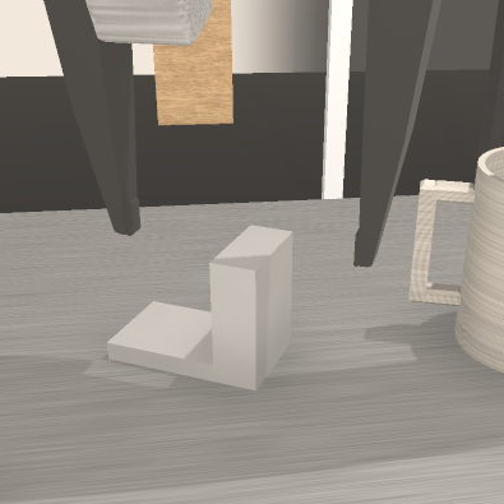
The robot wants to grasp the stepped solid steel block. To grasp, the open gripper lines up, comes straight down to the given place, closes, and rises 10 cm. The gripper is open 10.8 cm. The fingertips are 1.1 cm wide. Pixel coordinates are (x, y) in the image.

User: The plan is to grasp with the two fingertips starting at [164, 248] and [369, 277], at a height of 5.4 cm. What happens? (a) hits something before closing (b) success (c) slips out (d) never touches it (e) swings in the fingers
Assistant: b
